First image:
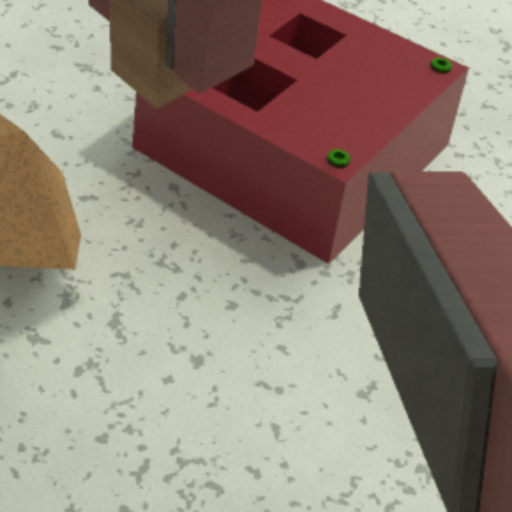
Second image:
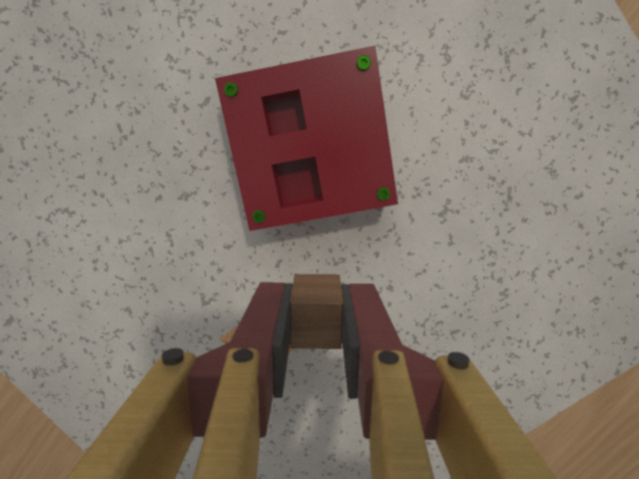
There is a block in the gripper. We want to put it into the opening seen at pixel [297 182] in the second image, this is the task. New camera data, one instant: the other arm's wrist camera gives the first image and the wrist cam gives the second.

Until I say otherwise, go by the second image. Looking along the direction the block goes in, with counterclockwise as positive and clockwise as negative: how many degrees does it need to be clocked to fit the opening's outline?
11°
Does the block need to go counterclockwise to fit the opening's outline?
Yes
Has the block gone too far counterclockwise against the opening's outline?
No
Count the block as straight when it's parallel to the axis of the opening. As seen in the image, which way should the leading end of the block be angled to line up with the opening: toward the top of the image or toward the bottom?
bottom
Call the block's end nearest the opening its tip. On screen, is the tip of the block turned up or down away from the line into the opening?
up
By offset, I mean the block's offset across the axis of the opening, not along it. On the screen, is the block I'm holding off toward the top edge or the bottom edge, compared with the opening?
bottom
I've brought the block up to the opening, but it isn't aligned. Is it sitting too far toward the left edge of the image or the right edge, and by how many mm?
The right edge, 8.4 mm
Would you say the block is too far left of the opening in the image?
No
